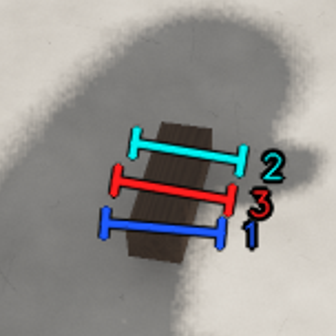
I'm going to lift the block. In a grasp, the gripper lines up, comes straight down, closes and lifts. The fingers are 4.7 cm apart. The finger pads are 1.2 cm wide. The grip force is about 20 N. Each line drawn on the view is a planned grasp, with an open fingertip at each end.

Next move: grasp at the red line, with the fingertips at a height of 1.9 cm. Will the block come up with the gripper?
No
